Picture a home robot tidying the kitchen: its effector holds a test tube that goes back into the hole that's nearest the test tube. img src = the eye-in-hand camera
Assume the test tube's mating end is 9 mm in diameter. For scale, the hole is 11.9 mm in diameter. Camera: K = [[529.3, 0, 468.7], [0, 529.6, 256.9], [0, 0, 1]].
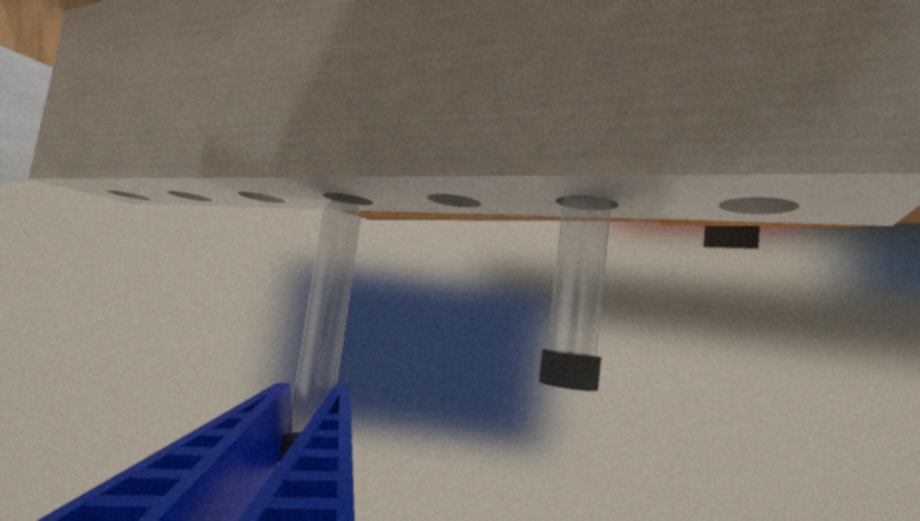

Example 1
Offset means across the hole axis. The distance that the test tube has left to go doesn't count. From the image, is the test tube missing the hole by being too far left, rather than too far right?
Yes

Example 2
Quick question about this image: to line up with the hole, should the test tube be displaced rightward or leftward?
It should be displaced rightward.
